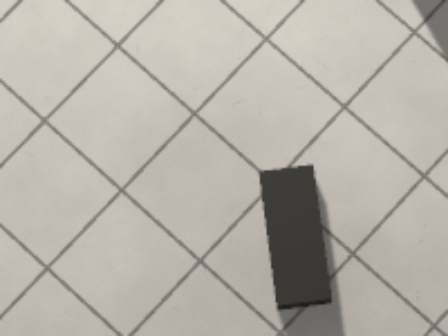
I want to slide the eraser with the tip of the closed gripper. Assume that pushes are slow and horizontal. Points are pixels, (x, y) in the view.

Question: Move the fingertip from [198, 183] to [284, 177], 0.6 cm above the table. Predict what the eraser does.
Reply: It slides, and turns clockwise by about 25° (seen from above).

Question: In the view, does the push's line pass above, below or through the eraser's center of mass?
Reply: Above it

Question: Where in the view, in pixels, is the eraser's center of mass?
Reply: [295, 237]
